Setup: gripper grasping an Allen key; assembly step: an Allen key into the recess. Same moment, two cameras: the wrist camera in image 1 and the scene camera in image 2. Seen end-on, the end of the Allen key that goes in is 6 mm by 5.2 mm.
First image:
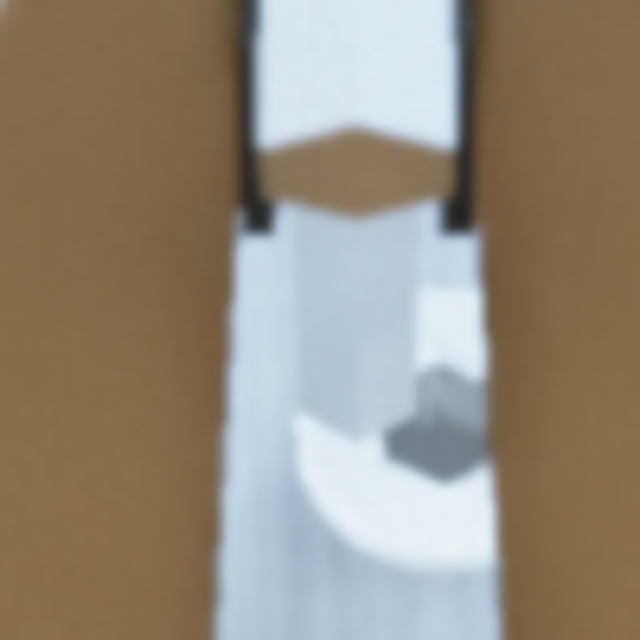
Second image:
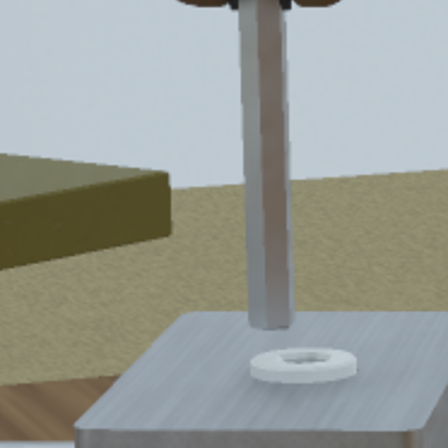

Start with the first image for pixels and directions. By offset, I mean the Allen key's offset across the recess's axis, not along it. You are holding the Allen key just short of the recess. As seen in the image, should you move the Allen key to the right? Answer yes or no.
Yes
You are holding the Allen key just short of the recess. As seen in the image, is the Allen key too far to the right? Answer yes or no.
No
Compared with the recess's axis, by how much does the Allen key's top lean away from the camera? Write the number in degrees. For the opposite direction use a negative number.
-2
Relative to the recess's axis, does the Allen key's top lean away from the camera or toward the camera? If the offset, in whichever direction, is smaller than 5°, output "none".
none
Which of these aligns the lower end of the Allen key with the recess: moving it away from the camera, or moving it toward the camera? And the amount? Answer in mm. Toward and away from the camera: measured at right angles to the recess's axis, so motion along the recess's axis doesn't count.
Away, 0.4 mm
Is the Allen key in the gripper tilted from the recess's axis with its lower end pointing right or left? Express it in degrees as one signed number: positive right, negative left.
0
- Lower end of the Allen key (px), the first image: (357, 384)
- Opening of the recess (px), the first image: (441, 417)
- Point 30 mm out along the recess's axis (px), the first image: (446, 86)
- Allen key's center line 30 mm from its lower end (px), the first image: (356, 71)
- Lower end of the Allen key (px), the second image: (272, 326)
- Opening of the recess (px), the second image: (303, 357)
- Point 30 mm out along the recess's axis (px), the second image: (296, 116)
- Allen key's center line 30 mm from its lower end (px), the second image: (264, 86)
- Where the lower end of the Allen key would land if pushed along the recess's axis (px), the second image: (273, 357)
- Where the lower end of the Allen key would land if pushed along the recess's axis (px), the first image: (358, 424)
